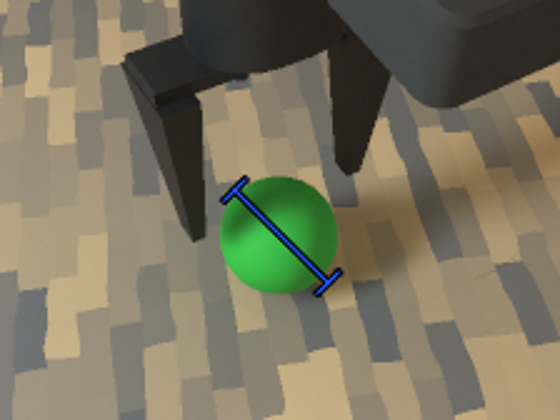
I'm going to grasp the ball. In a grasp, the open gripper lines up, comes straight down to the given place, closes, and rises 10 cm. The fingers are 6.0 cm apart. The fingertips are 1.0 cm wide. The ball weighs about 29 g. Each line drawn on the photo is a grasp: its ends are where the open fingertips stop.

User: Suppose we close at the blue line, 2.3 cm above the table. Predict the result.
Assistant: It's held firmly, and lifts cleanly.
